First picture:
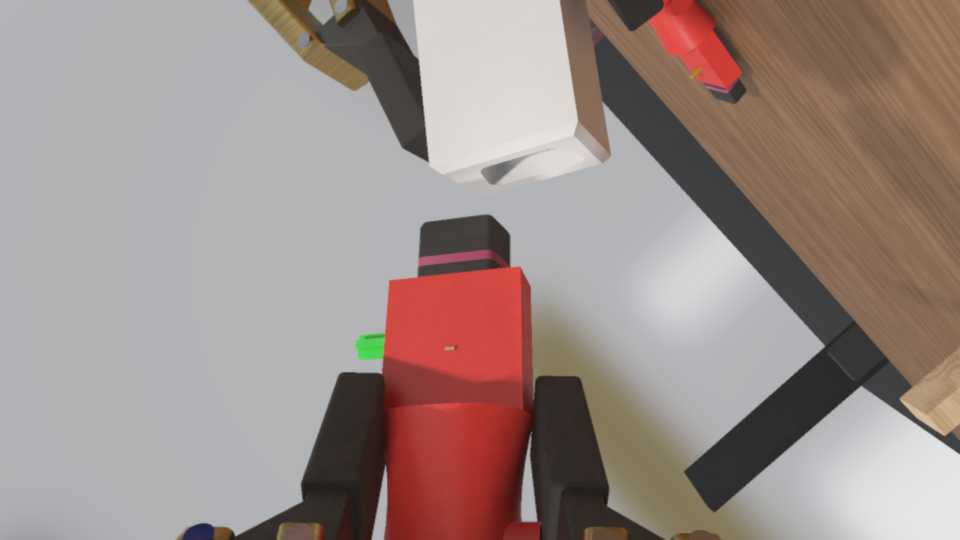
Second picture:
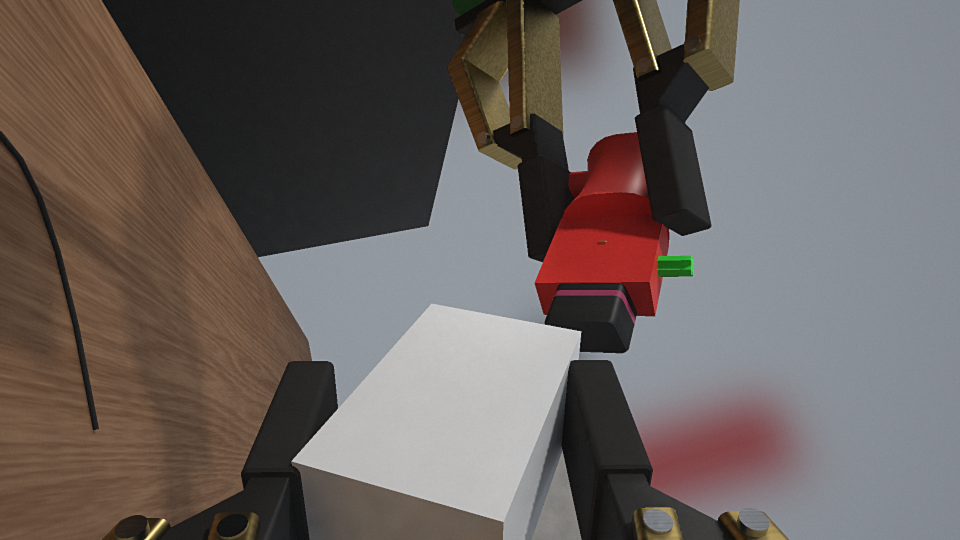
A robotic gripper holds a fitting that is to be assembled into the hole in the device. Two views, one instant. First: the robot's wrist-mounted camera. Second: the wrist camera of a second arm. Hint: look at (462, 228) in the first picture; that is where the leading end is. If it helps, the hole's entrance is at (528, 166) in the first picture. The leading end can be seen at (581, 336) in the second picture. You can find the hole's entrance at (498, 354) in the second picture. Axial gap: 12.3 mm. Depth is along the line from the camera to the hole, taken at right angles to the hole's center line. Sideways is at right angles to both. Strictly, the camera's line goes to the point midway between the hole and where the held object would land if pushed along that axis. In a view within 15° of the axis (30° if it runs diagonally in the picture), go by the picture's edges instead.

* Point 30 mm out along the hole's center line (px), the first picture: (543, 284)
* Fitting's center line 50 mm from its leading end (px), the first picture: (456, 426)
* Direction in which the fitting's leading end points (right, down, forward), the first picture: [0.01, -0.91, 0.42]
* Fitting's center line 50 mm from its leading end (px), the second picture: (615, 228)
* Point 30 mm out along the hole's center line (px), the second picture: (529, 302)
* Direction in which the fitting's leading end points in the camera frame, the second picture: [-0.33, 0.62, -0.72]
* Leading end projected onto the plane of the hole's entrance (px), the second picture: (572, 361)
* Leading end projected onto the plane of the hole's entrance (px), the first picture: (457, 182)
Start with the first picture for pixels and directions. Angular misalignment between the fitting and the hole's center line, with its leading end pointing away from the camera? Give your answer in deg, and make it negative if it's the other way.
13
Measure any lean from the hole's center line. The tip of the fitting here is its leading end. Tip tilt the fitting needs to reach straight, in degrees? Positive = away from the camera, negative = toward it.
-13°
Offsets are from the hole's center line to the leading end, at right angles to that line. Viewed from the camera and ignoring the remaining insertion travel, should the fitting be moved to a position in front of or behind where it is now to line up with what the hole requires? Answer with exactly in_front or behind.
in_front
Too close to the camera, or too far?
Too far.
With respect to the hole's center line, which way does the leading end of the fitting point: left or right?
Right
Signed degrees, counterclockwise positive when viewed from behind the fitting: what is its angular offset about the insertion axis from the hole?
-13
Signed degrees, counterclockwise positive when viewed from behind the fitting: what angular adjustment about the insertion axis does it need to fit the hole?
+13
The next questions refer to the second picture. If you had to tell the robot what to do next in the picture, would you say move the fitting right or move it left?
I'd say move it left.
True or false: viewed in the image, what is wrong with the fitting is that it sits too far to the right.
True
